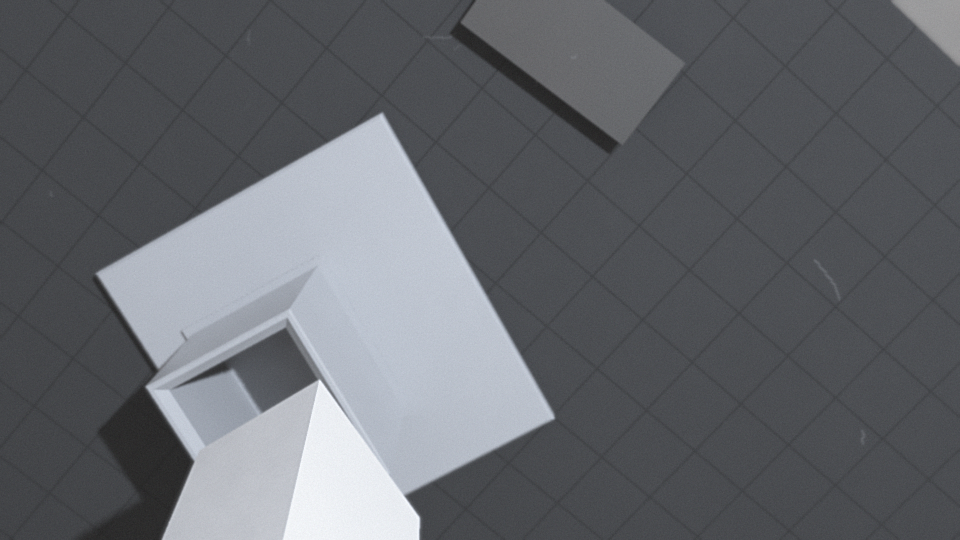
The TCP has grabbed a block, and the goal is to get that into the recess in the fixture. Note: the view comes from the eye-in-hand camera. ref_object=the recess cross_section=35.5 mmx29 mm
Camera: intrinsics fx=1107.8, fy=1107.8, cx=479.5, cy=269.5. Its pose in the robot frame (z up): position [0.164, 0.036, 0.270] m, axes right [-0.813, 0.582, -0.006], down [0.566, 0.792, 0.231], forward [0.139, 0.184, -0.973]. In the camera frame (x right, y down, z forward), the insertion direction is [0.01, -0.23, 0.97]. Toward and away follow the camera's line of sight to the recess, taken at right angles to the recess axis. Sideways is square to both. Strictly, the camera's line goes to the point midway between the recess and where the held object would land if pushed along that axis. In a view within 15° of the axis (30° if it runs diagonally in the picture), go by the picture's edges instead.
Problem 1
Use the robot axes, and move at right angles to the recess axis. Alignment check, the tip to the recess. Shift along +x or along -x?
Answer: +x
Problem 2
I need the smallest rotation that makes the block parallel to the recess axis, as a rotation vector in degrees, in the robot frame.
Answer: [6, 0, 0]
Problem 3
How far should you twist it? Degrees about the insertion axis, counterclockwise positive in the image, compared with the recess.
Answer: -3
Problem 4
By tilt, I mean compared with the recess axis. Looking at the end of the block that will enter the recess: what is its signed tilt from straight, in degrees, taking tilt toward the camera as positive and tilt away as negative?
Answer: 3°
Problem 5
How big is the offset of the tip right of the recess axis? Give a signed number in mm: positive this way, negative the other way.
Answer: 11.2
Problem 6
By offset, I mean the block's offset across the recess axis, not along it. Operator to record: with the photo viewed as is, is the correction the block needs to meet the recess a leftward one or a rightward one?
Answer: Leftward
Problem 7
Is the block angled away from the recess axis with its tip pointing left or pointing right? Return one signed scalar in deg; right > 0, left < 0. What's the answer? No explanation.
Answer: -5
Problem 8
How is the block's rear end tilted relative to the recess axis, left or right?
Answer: right
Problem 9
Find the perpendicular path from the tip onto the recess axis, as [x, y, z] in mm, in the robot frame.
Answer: [19.0, -2.0, 0.0]
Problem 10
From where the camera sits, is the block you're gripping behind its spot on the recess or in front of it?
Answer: In front
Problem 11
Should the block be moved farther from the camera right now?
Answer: Yes
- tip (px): (311, 484)
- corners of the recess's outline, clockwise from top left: (166, 393), (283, 329), (369, 469), (254, 529)
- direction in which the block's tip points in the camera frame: [-0.05, -0.31, 0.95]
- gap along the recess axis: 47.3 mm
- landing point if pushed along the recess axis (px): (345, 389)
